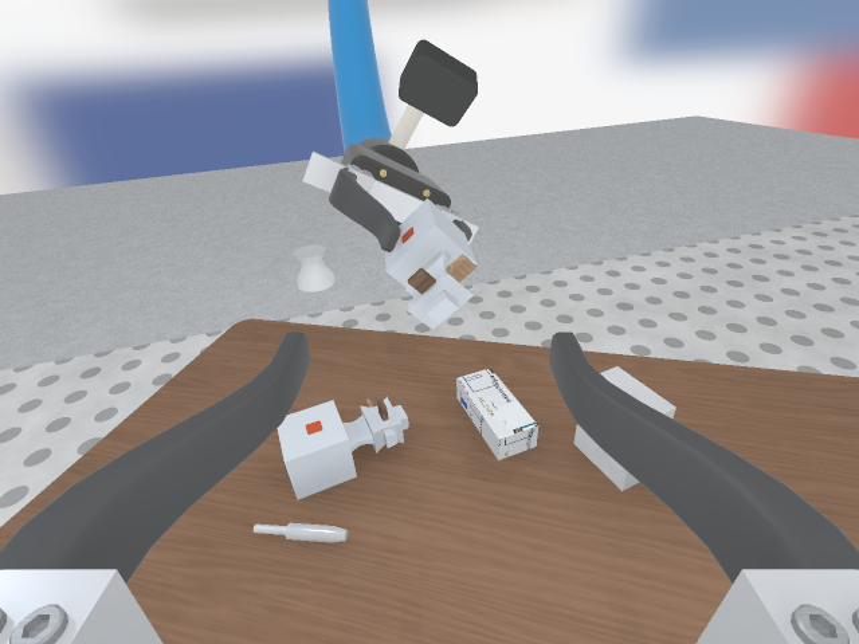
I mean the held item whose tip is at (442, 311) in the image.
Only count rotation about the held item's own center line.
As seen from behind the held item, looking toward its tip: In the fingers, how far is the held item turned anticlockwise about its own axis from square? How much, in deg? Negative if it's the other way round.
18
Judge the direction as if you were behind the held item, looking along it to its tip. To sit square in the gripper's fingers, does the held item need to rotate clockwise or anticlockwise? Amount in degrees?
18° clockwise
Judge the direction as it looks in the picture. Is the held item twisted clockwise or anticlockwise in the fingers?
Clockwise
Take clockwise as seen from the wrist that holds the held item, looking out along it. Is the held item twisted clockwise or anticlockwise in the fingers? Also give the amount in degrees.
18° anticlockwise
